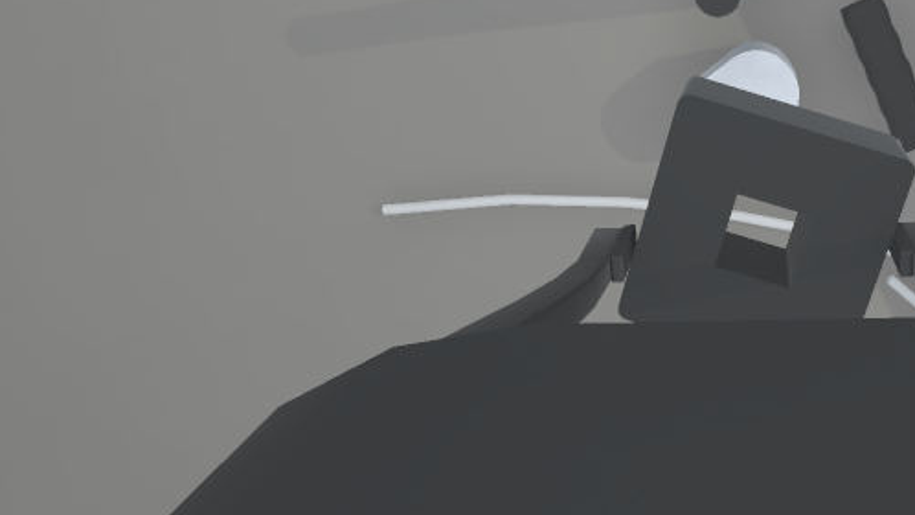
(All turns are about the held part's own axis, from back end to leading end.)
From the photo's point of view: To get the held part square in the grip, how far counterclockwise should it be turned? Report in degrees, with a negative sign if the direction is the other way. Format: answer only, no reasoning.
18
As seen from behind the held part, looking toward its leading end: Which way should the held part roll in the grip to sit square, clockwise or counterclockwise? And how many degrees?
18° counterclockwise
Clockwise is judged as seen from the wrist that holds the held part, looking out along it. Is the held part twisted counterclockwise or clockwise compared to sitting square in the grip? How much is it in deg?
18° clockwise
